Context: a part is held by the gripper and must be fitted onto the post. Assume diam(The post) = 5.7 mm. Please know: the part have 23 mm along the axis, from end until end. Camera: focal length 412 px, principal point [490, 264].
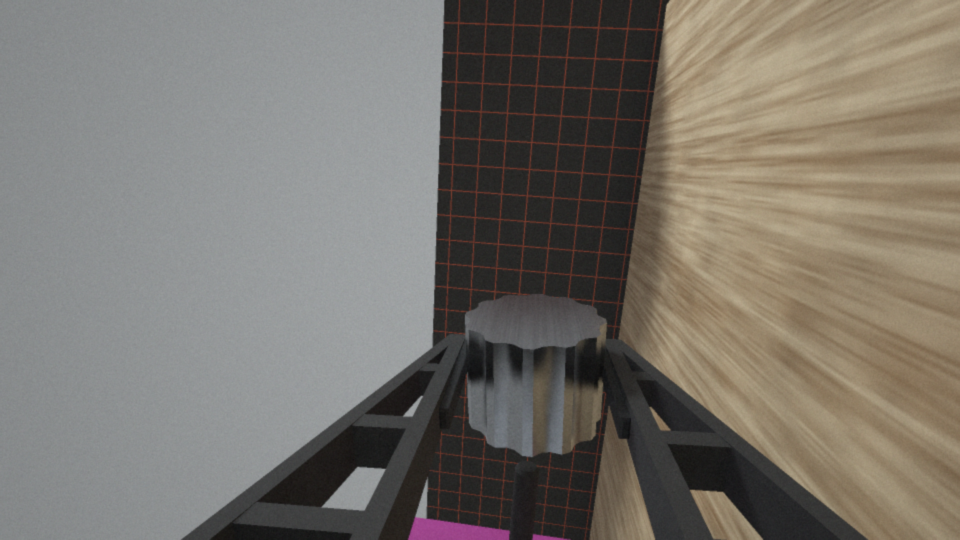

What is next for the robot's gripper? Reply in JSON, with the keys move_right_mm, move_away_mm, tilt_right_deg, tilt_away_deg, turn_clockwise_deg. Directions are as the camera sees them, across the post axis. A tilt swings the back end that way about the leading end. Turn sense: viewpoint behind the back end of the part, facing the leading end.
{"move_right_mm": 0.0, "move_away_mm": 0.0, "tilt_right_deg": 4, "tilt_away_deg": 7, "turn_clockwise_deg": 0}
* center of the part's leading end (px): [532, 410]
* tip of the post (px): [527, 466]
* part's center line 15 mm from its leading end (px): [533, 350]
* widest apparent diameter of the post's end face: 18 px
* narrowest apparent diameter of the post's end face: 11 px
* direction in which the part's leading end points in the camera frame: [0.02, 0.96, 0.26]
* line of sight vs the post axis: 56 degrees
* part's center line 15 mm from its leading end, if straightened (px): [538, 347]
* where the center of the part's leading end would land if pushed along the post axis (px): [527, 466]
